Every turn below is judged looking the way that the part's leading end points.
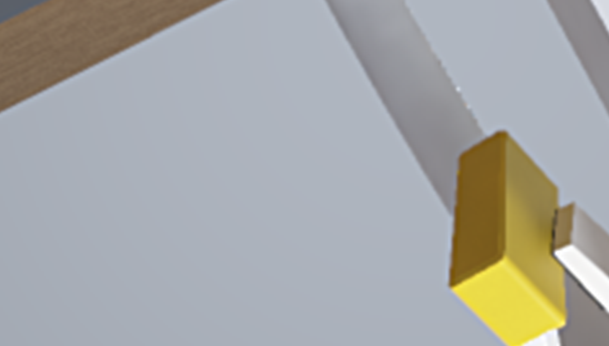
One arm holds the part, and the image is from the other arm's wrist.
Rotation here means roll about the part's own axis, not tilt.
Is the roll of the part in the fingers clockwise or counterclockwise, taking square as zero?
clockwise
